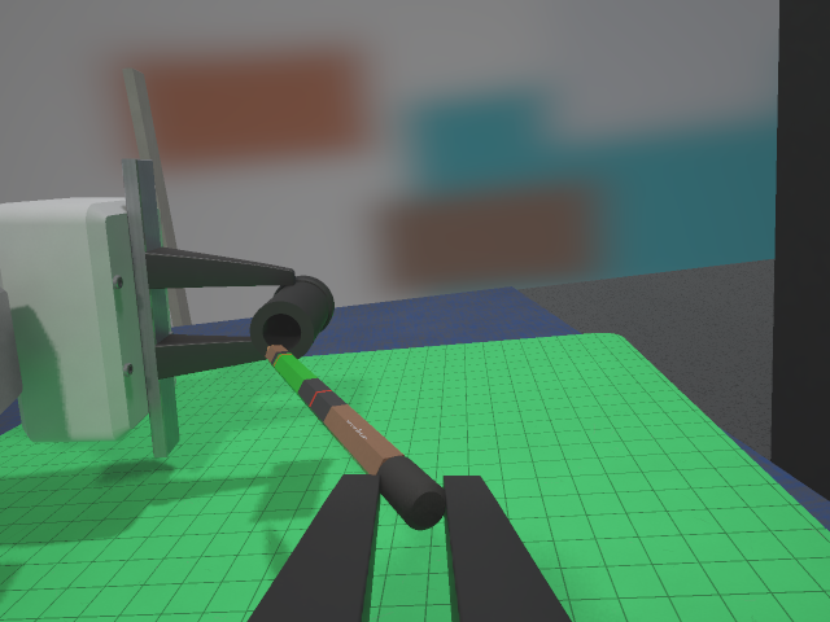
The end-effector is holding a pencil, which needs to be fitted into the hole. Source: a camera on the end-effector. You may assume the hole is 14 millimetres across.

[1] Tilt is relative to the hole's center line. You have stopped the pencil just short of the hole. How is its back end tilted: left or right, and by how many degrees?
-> Right, 24°
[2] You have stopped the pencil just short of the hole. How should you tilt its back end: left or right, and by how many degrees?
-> Left, 24°
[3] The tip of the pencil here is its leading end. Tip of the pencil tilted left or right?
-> Left
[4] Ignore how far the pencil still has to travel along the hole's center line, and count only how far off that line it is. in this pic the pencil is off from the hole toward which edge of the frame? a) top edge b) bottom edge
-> b
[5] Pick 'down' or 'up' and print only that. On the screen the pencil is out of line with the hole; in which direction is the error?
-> down
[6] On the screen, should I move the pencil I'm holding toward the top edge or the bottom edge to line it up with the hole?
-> top
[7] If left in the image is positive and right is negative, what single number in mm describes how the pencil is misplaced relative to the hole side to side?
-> +5 mm
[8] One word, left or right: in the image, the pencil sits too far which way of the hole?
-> left
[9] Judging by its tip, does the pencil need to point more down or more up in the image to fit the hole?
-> up
